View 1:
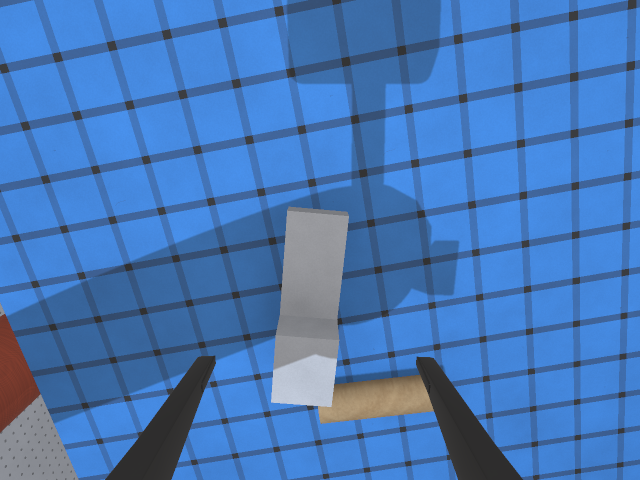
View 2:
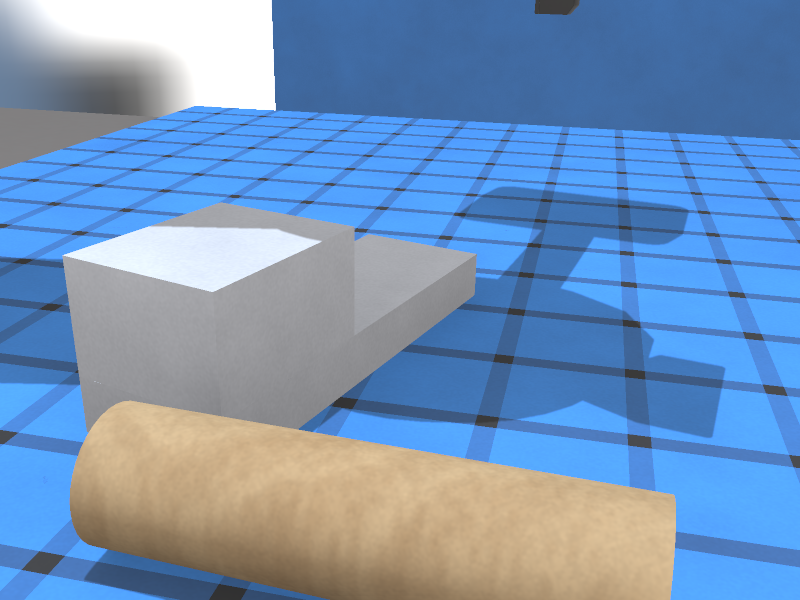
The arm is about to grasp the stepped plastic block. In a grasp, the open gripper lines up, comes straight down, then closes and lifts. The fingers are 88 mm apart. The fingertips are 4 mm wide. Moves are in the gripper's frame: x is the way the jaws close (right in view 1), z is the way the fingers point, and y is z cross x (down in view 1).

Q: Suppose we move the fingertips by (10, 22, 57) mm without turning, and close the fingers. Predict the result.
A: It's held firmly, and lifts cleanly.

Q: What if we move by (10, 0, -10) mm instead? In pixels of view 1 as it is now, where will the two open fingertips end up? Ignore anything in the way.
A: (232, 372) and (444, 373)

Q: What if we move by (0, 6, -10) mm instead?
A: (210, 385) and (420, 386)
